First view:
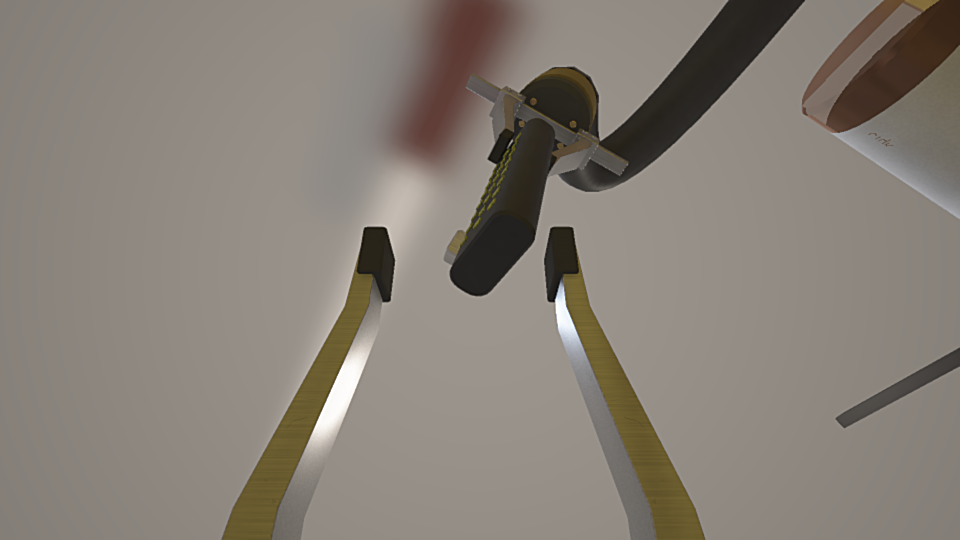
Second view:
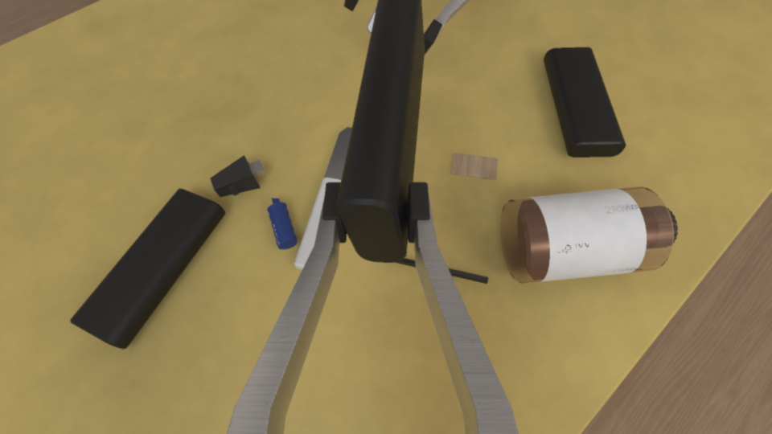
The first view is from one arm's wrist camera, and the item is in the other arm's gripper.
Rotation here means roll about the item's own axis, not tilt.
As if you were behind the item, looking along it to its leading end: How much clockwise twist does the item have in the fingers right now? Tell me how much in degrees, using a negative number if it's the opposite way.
-8
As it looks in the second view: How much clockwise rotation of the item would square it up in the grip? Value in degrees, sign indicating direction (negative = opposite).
8
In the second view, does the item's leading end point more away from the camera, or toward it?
away
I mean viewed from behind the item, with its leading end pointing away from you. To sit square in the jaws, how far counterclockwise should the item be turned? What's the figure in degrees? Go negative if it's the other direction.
-8
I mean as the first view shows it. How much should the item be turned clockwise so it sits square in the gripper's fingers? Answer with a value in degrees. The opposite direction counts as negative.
-8
